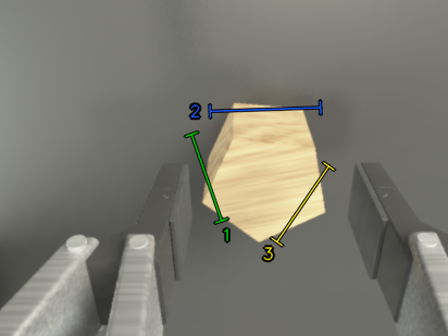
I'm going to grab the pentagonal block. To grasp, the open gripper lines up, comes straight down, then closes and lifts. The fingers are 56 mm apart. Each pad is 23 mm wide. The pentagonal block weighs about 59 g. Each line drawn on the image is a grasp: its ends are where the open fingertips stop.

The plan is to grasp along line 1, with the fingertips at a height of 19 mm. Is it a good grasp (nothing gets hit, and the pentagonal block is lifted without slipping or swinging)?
No.
